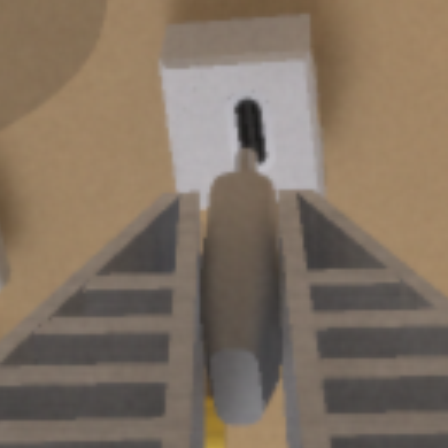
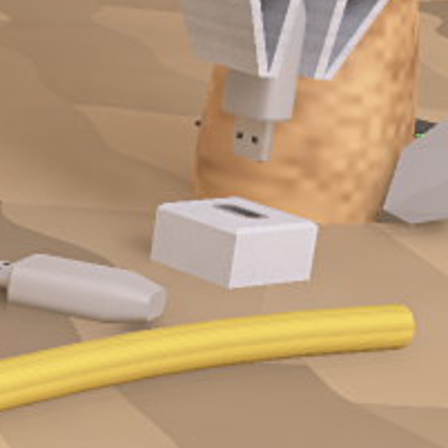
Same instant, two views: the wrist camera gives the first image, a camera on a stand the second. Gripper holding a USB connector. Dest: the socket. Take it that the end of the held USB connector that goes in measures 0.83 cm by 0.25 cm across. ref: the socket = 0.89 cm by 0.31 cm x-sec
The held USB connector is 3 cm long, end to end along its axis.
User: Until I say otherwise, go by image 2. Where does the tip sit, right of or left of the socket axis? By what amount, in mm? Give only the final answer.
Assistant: Right, 0.2 mm

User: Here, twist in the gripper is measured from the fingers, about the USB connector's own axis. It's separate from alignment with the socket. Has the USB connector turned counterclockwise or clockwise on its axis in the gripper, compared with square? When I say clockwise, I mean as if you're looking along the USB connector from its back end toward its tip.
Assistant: Counterclockwise

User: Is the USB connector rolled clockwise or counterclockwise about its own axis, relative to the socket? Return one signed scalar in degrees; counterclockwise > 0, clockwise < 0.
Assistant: 0
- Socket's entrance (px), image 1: (250, 132)
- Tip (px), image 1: (248, 180)
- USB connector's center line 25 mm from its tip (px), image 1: (239, 347)
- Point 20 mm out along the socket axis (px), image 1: (243, 242)
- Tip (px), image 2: (249, 157)
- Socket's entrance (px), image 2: (240, 211)
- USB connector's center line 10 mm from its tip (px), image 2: (258, 97)
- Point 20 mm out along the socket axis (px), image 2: (258, 92)
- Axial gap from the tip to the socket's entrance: 9.2 mm
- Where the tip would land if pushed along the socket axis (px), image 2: (241, 211)
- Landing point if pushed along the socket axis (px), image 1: (251, 133)

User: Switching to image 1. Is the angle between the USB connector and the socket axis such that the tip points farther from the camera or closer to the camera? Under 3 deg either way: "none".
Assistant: none
